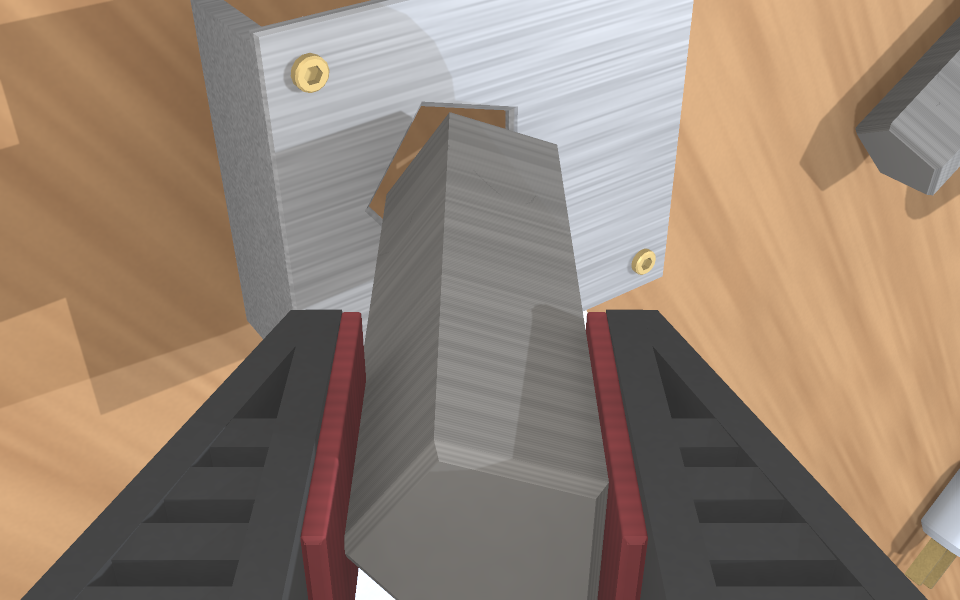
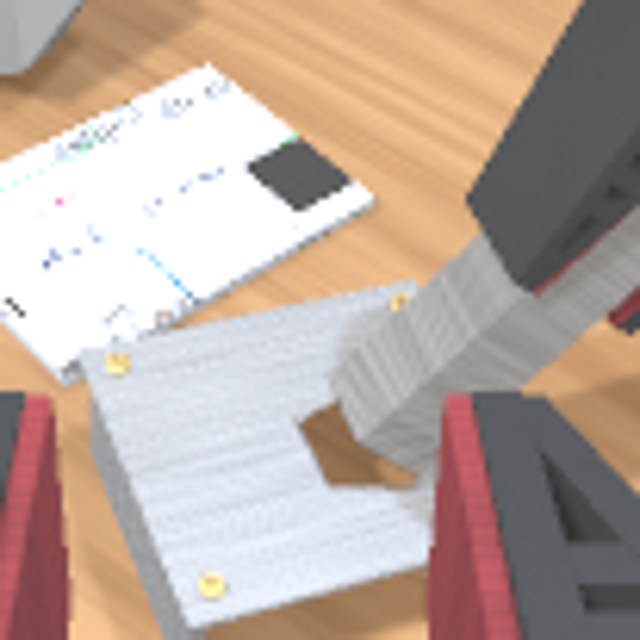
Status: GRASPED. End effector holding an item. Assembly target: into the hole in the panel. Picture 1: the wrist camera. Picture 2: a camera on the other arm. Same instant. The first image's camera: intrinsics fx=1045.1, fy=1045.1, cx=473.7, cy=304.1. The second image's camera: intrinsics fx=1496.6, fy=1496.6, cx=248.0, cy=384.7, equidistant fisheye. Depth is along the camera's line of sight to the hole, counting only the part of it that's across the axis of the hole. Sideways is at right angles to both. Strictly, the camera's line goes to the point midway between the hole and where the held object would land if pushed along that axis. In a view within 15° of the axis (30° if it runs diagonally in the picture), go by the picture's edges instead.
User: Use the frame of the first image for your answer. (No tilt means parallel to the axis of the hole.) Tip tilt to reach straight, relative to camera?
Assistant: 27° toward the camera.
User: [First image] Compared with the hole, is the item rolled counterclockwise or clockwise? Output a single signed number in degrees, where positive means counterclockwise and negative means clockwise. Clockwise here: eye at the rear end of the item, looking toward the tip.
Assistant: -1
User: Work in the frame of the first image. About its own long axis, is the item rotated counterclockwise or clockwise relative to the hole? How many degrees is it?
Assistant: clockwise, 1°
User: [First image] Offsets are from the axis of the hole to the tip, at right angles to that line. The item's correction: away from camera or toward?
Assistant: Away from the camera.
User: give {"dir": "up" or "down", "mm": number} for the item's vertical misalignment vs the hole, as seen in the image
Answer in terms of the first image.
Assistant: {"dir": "up", "mm": 1.1}
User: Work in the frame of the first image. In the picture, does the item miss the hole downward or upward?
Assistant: It misses upward in the picture.
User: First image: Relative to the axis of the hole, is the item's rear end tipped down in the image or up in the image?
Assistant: down
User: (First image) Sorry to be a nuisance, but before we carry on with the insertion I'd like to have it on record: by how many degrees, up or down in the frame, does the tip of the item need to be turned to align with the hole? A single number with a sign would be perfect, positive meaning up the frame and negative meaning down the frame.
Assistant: -22°
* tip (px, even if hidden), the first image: (479, 190)
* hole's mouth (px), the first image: (452, 181)
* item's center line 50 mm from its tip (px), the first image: (481, 470)
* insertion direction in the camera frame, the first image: [-0.56, -0.48, 0.67]
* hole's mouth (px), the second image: (367, 437)
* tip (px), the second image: (375, 422)
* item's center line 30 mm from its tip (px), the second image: (506, 305)
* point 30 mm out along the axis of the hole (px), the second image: (403, 317)
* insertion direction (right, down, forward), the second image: [-0.12, 0.63, 0.77]
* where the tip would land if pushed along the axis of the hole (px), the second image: (368, 444)
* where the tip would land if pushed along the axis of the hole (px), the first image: (453, 171)
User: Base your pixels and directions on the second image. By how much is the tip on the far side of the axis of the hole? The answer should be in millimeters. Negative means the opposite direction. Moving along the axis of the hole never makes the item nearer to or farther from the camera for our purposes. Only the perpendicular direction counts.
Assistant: -1.2
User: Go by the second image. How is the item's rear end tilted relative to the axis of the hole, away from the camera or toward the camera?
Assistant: away
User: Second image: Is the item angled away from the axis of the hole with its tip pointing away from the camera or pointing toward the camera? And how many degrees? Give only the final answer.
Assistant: toward, 21°
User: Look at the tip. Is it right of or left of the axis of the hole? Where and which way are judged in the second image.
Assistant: right
